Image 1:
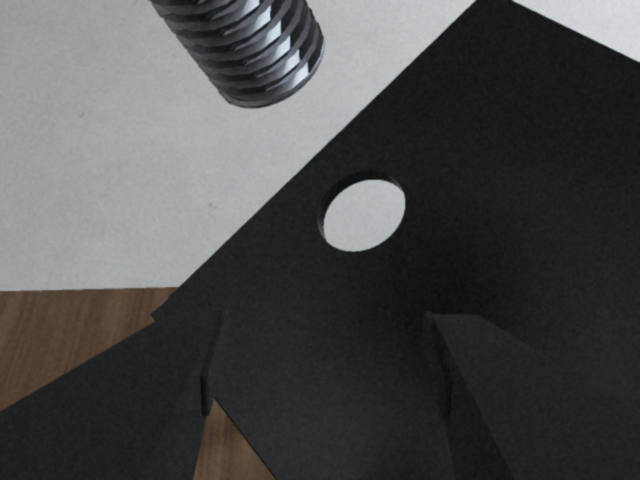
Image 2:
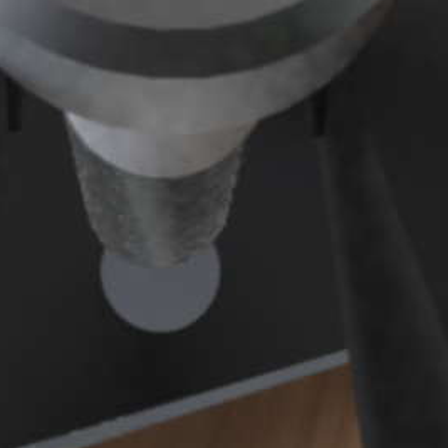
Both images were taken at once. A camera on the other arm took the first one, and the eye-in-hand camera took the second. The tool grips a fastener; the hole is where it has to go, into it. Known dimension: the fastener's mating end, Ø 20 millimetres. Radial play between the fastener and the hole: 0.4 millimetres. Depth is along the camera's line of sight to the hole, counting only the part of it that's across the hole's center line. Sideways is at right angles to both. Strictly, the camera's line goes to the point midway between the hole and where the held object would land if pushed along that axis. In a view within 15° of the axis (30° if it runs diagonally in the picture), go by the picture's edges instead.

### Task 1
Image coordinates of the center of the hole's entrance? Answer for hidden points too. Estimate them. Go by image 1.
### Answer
[360, 209]

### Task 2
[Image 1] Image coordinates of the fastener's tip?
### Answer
[270, 62]

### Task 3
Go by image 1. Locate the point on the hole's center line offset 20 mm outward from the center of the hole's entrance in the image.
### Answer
[328, 161]

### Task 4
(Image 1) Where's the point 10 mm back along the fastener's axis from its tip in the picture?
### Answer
[243, 19]

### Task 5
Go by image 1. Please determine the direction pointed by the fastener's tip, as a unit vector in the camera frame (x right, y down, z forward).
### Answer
[0.36, 0.45, 0.82]

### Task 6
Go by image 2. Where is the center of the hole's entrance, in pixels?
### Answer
[160, 267]

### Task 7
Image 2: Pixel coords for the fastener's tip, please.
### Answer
[157, 196]

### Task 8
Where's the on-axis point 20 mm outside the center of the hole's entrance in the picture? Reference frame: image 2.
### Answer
[161, 251]

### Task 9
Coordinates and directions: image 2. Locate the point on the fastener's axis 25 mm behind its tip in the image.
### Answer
[159, 159]

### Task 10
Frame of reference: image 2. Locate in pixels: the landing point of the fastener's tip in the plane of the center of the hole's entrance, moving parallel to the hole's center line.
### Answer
[154, 250]

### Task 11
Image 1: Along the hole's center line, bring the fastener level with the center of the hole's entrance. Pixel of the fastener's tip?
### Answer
[369, 216]

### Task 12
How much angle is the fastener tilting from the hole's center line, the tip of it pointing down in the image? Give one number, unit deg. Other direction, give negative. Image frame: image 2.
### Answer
0.0

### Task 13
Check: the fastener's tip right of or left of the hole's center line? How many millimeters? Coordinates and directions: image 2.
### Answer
1 mm left

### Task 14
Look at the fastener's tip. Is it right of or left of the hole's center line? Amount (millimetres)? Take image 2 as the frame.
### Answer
1 mm left

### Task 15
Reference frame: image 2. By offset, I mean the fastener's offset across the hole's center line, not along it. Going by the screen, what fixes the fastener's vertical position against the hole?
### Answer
Bring it lower

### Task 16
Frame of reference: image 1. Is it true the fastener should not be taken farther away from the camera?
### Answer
No

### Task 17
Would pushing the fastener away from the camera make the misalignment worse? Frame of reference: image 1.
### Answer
No
